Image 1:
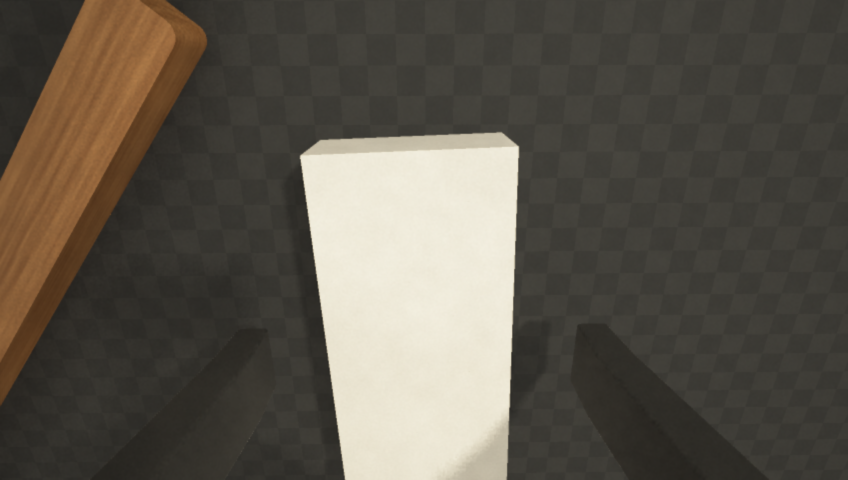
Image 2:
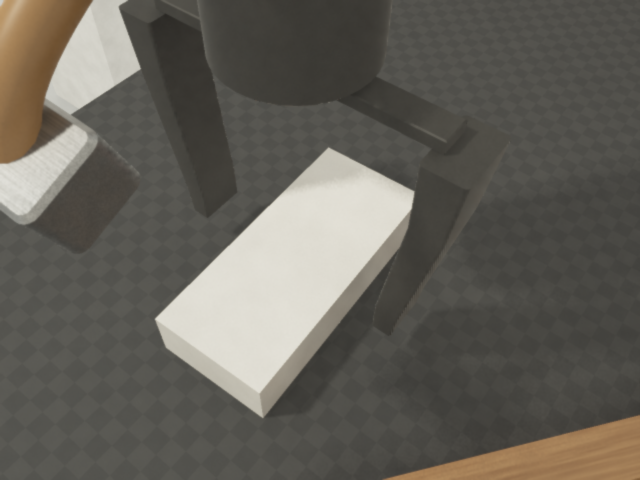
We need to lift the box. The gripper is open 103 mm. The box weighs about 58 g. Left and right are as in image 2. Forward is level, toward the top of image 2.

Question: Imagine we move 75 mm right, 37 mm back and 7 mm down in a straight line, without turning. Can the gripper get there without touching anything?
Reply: No
